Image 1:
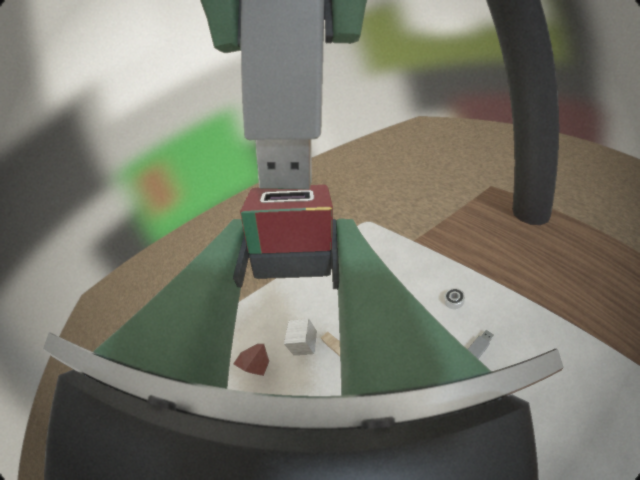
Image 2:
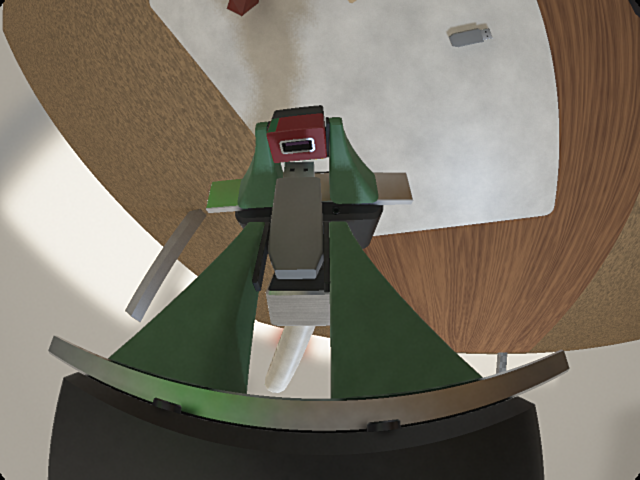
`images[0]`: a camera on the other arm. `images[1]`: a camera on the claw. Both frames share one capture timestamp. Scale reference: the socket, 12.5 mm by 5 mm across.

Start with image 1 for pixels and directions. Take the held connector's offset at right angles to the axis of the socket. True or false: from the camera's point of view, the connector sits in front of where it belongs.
True

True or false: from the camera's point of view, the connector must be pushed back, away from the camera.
True

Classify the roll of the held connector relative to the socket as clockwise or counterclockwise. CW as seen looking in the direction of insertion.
clockwise

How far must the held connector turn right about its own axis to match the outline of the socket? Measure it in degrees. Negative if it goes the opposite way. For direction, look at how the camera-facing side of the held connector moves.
6

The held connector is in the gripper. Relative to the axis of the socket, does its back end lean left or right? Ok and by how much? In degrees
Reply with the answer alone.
right, 1 deg

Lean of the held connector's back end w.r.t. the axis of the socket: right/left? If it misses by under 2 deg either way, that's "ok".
ok
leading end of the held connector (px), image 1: [285, 185]
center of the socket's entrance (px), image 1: [287, 196]
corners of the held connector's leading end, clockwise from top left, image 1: [263, 182], [311, 182], [309, 189], [259, 188]
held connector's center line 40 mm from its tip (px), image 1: [283, 14]
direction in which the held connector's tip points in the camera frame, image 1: [-0.02, 0.83, 0.56]
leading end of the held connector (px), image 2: [299, 165]
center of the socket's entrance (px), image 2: [297, 146]
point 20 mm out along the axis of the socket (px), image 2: [293, 176]
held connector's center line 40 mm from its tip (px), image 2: [296, 246]
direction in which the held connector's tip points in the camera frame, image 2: [-0.03, -0.81, 0.58]
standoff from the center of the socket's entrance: 5.5 mm
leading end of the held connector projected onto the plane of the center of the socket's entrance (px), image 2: [300, 158]
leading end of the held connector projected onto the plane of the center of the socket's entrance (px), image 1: [287, 206]
